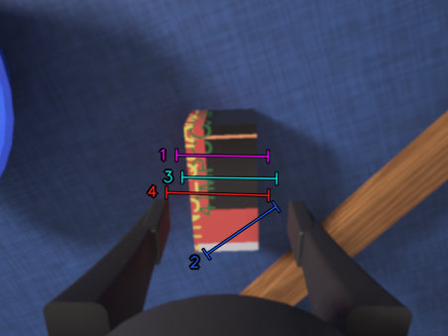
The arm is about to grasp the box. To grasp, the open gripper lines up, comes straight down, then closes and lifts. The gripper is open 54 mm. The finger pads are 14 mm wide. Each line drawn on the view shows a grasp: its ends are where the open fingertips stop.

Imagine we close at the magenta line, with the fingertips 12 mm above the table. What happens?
It's held firmly, and lifts cleanly.
